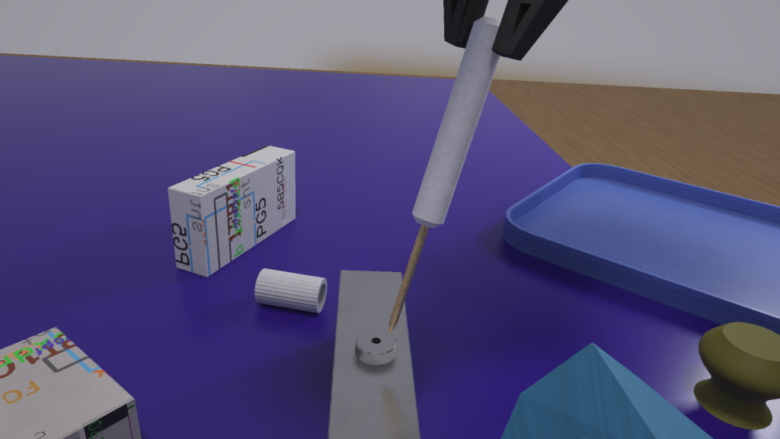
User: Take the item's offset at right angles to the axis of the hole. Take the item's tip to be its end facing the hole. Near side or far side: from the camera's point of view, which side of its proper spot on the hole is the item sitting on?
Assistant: Near side

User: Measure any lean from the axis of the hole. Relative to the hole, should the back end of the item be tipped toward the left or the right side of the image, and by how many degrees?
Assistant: Toward the left side, 13 degrees

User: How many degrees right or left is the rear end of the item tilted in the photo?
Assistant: 13° right.

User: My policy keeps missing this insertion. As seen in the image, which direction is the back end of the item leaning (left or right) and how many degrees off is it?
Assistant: Right, 13 degrees

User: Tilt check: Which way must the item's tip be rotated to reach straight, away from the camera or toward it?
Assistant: The tip must be rotated 13° away from the camera.

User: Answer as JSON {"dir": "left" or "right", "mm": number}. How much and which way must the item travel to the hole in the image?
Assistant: {"dir": "left", "mm": 4.3}

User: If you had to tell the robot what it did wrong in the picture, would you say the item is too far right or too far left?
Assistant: I'd say it's too far right.
